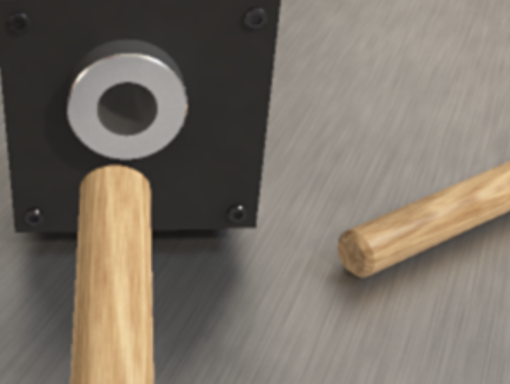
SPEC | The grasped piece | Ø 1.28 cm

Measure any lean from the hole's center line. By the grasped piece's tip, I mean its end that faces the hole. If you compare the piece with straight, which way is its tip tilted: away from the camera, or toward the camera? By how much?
Toward the camera, 14 degrees
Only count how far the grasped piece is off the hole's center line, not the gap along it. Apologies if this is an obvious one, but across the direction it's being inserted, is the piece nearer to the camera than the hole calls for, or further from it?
nearer
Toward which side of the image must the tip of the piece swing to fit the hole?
Left
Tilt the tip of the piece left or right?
Left
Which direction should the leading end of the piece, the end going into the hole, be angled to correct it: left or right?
left
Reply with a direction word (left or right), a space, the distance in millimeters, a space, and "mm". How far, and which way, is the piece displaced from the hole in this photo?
left 3 mm
